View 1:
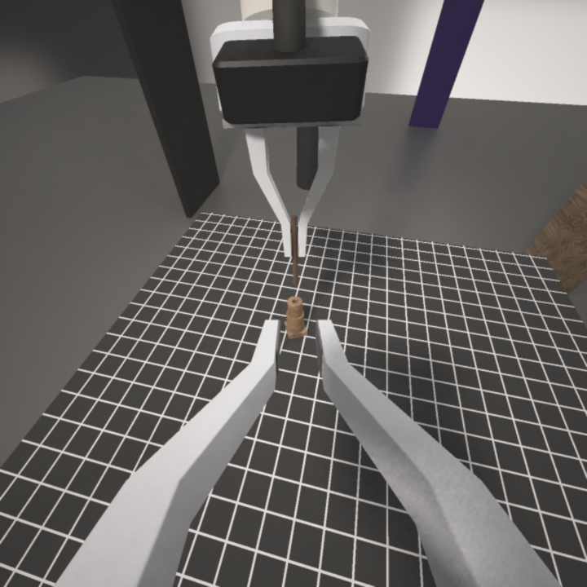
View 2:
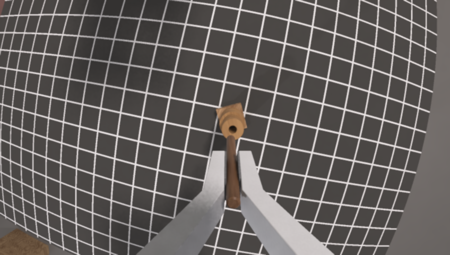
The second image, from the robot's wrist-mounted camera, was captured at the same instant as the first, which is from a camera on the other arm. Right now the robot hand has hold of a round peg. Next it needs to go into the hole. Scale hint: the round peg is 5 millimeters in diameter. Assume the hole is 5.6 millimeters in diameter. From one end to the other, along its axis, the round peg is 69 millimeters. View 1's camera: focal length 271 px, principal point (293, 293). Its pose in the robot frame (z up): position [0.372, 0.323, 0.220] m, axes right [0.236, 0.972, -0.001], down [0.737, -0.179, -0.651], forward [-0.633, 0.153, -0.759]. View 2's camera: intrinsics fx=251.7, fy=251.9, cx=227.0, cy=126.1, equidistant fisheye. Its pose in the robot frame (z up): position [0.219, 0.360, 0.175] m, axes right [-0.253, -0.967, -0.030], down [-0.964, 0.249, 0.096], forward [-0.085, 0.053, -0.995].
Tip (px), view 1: (295, 283)
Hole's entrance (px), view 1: (294, 301)
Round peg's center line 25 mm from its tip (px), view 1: (295, 262)
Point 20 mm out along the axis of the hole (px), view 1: (294, 286)
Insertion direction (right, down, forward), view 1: [0.03, 0.74, 0.68]
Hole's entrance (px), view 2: (232, 129)
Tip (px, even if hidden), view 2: (230, 138)
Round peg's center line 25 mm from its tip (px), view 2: (231, 155)
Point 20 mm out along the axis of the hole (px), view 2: (233, 137)
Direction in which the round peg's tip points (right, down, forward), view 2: [0.00, -0.28, 0.96]
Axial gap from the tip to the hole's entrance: 23 mm
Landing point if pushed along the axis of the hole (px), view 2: (230, 130)
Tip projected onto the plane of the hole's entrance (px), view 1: (296, 300)
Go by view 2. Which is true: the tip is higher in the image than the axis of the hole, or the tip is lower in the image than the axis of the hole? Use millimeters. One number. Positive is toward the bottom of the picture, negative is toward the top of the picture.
0
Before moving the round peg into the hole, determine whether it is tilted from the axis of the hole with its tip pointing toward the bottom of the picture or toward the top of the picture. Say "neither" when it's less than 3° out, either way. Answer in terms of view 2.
Up
